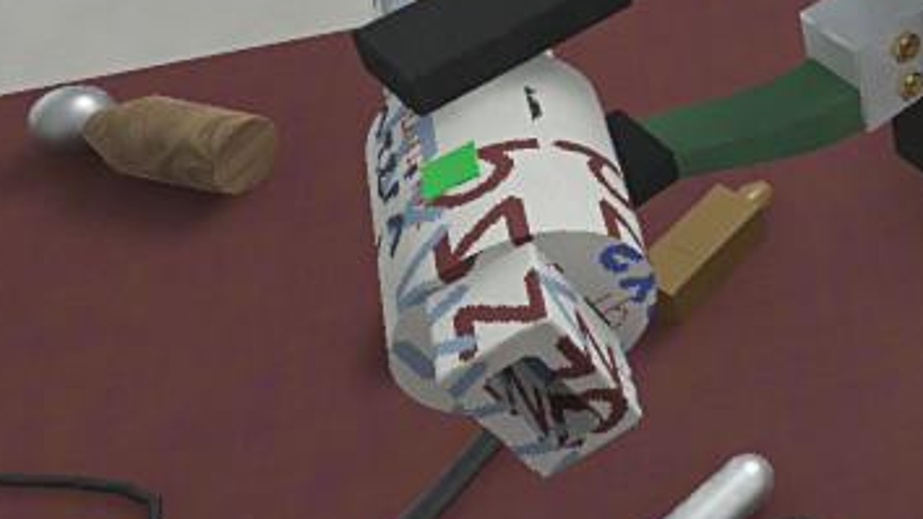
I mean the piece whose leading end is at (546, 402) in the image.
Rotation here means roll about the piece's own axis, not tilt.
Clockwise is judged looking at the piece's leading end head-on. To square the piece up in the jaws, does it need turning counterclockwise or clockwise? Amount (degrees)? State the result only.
clockwise, 14°
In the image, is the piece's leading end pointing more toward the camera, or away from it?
toward
